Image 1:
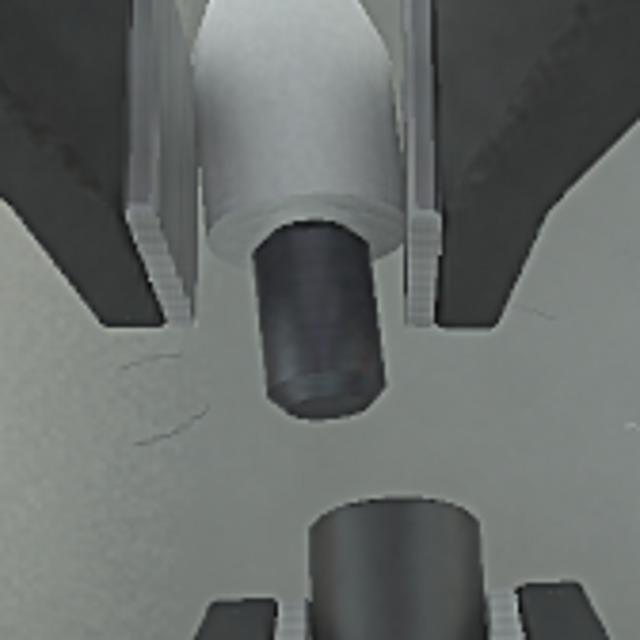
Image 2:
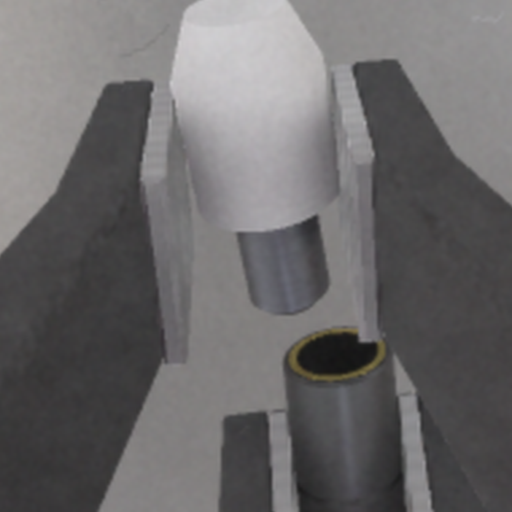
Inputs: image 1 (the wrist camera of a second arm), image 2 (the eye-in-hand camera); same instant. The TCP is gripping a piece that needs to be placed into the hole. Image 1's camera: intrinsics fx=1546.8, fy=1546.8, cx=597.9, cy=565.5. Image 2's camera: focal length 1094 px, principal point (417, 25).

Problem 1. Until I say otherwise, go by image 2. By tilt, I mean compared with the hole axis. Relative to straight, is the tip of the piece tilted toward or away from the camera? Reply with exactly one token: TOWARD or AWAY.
AWAY

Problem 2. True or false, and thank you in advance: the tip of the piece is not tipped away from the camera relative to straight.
False

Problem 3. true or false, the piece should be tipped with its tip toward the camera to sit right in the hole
true

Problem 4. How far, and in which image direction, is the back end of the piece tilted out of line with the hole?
4° to the left

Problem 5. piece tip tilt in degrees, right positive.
4

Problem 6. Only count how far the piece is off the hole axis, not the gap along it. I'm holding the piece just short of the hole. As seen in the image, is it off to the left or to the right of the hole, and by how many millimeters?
To the left, 4.6 mm

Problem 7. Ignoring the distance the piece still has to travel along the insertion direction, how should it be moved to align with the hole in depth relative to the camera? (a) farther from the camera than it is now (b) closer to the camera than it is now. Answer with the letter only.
a

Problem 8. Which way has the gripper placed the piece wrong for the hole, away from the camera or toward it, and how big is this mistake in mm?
Toward the camera, 2.3 mm.
